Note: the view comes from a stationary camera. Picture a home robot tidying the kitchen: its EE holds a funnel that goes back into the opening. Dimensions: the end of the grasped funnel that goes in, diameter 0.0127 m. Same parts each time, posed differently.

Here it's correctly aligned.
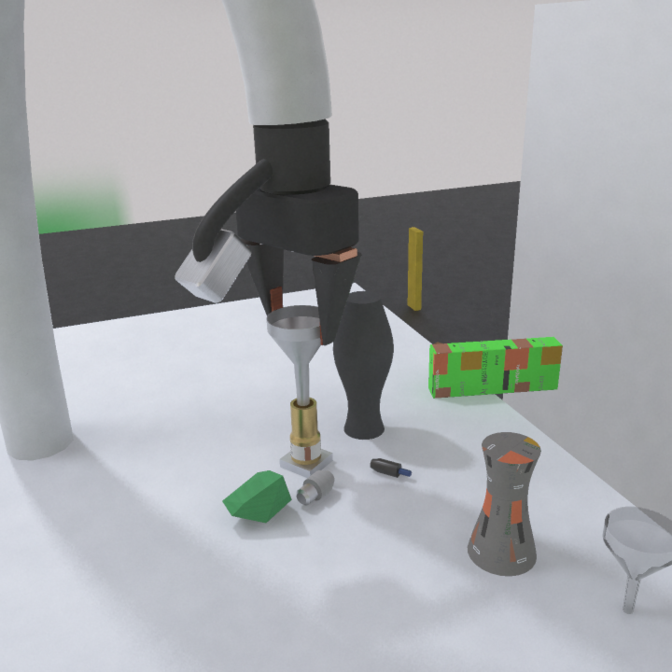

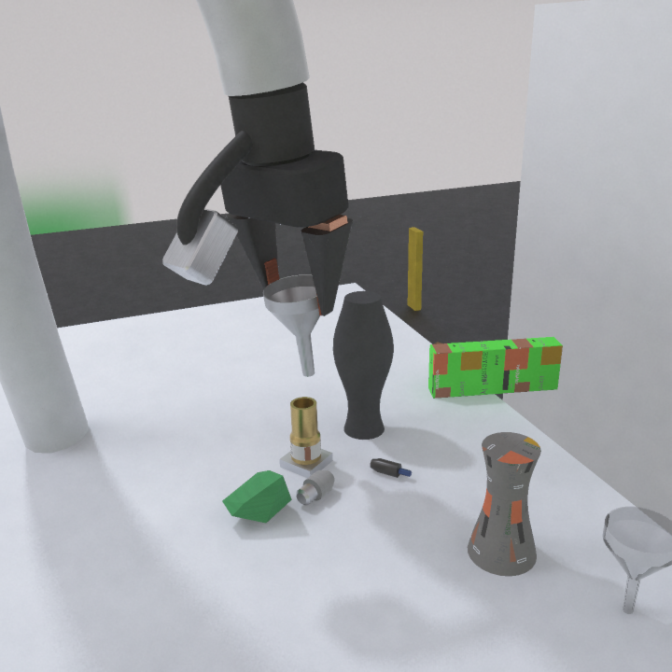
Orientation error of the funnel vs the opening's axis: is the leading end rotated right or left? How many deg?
right, 5°
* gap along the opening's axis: 25.0 mm

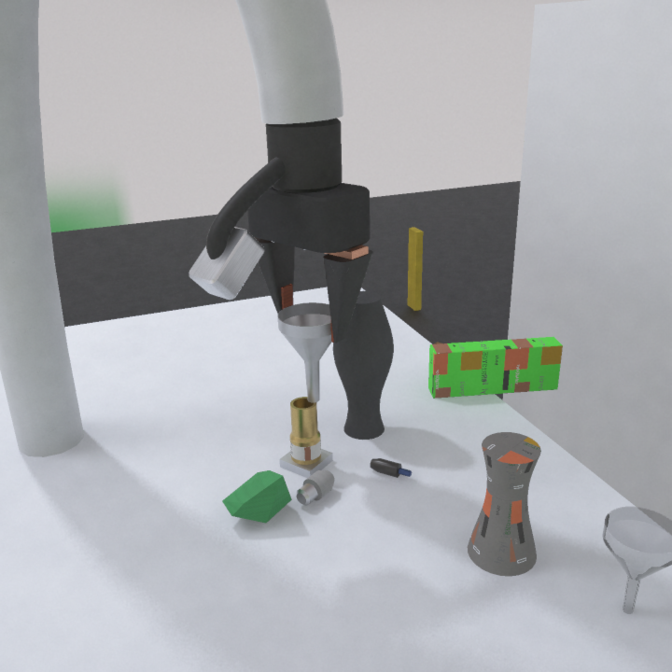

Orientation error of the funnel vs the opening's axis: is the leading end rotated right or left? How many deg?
0°
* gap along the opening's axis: 0.1 mm

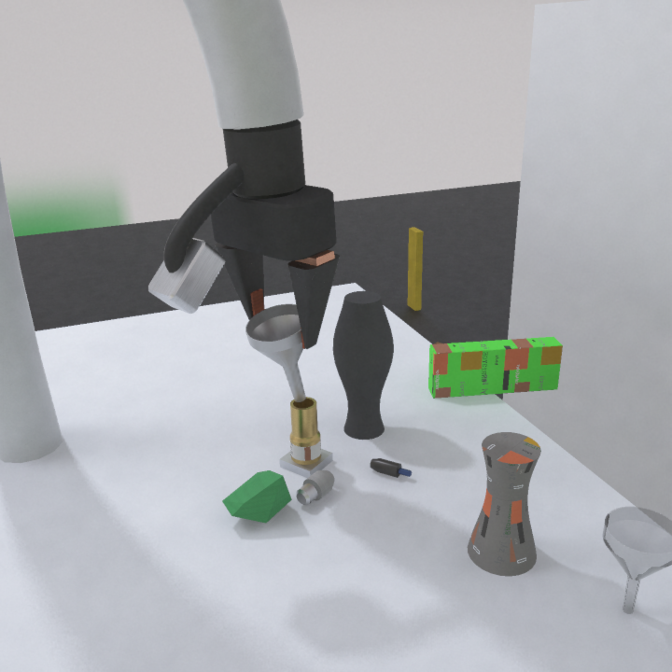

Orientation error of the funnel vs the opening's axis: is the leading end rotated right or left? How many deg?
right, 11°
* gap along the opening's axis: 3.1 mm

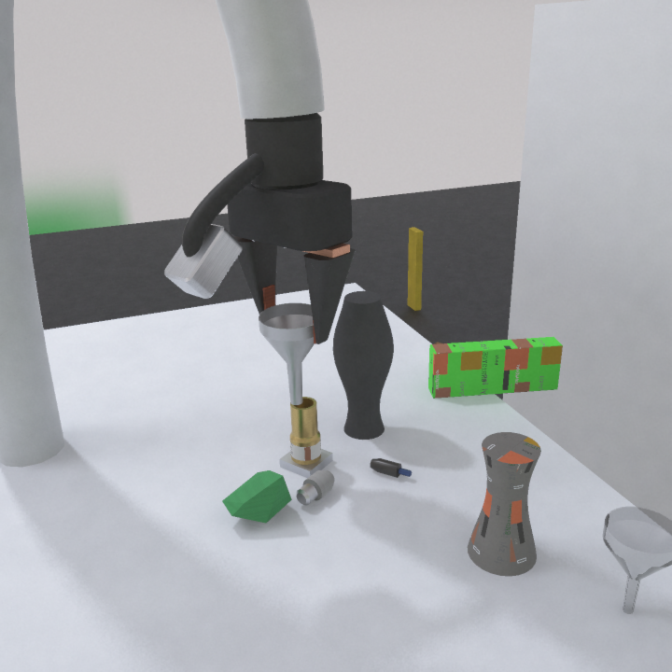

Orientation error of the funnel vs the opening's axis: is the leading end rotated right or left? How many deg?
0°
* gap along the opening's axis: 4.7 mm

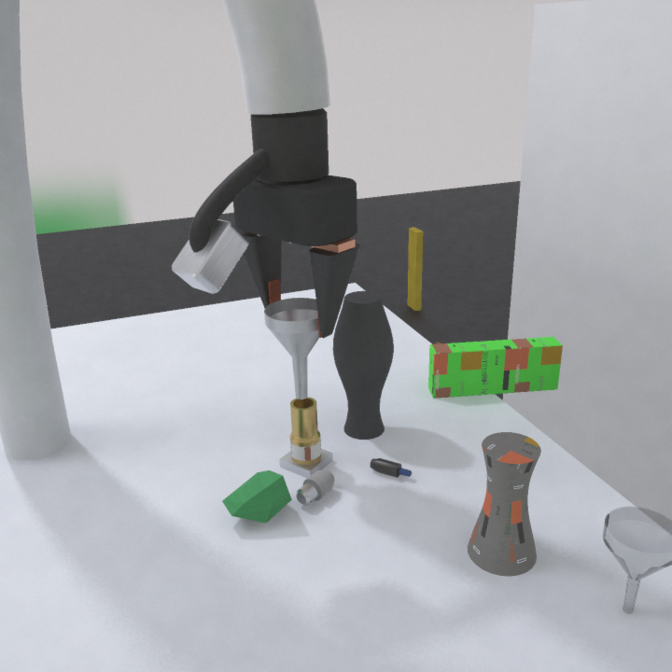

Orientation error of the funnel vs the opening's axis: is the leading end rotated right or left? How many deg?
0°
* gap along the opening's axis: 7.4 mm
